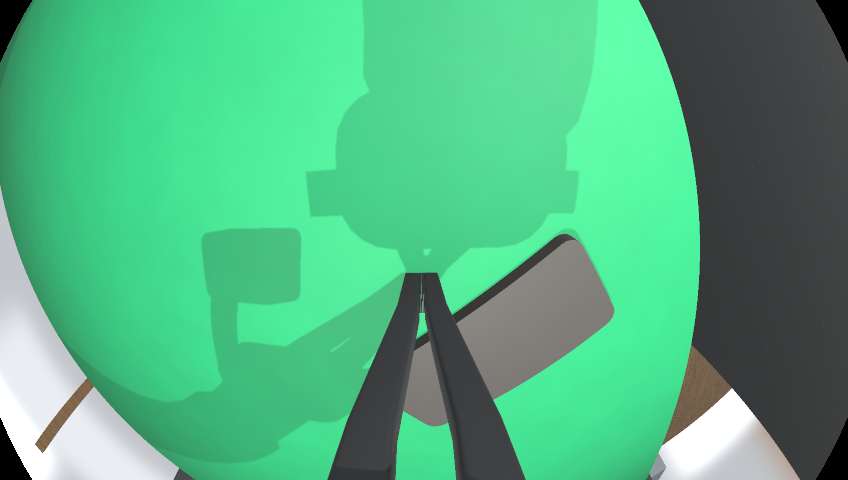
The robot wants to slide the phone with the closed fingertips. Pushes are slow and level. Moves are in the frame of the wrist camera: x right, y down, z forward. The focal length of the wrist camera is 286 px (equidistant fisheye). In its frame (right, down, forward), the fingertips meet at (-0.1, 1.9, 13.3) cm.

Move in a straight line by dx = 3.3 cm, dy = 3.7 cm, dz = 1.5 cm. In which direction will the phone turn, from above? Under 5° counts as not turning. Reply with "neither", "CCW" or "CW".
neither
